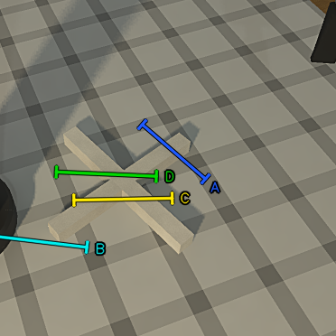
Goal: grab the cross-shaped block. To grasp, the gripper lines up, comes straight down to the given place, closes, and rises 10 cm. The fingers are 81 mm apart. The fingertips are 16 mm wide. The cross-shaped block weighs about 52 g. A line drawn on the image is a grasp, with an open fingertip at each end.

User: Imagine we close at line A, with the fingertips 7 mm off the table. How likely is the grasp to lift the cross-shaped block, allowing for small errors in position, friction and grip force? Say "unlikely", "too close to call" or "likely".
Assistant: likely
